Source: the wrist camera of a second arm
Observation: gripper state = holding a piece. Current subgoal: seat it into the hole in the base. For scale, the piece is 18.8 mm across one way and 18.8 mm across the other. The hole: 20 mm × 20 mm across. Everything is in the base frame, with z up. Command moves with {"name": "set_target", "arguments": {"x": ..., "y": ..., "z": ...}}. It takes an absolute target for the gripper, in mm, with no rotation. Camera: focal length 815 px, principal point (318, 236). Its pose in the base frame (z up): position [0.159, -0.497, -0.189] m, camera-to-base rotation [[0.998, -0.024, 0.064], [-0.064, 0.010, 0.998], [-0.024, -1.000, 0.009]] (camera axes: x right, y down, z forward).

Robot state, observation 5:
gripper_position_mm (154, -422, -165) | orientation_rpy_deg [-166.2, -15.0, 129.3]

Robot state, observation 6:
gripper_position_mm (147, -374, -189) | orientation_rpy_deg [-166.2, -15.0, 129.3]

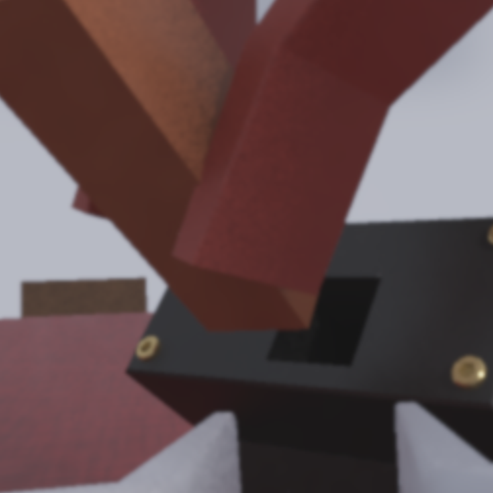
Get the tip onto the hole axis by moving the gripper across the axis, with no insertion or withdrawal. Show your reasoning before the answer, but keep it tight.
Now at (147, -374, -189)
Move by (-2, 8, 6)
x: 147 - 2 = 145
y: -374 + 8 = -366
z: -189 + 6 = -183
Answer: {"name": "set_target", "arguments": {"x": 145, "y": -366, "z": -183}}
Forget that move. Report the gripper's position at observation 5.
(154, -422, -165)
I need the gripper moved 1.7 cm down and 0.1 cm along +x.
{"name": "set_target", "arguments": {"x": 148, "y": -374, "z": -206}}
